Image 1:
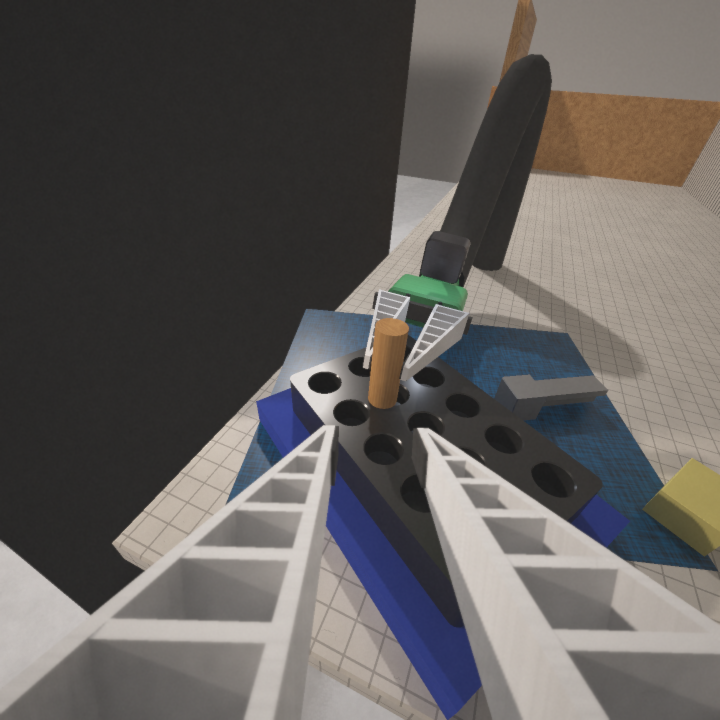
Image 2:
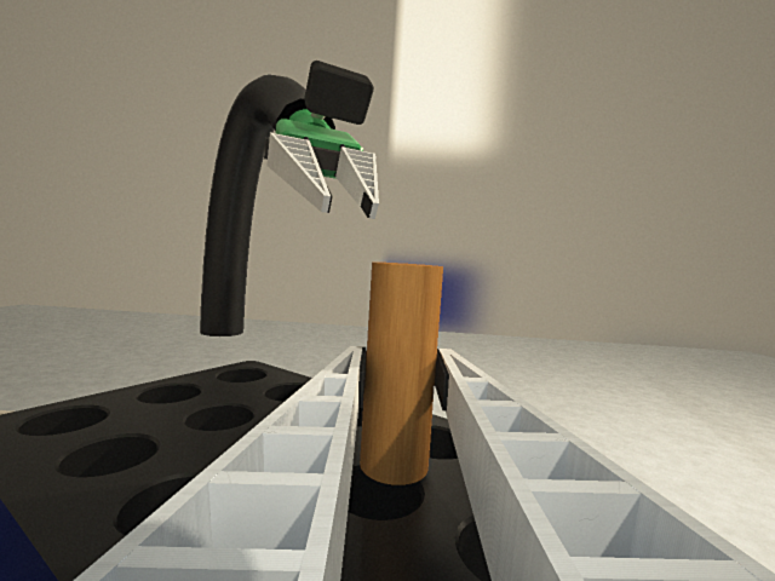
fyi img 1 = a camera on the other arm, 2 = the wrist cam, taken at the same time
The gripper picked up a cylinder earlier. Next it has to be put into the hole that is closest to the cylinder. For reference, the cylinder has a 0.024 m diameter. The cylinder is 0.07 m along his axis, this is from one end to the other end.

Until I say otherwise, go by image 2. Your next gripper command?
Shift the cylinder 5 mm to the left and 12 mm toward the viewer. Then guide it straight in.
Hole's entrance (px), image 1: (392, 393)
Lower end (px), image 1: (382, 398)
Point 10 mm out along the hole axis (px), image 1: (393, 384)
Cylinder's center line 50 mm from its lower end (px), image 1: (388, 349)
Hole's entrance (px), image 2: (378, 488)
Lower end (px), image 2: (393, 463)
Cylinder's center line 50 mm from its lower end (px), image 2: (403, 323)
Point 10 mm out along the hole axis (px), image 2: (380, 458)
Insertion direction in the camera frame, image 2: [-0.06, 1.00, 0.06]
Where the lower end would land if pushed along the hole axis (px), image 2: (393, 469)
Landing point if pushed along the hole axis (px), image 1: (382, 400)
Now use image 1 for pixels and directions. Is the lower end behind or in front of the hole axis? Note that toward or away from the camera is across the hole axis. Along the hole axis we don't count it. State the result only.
In front
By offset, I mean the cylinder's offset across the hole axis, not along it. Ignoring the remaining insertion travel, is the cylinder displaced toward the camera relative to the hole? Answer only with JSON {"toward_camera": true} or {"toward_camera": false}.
{"toward_camera": true}
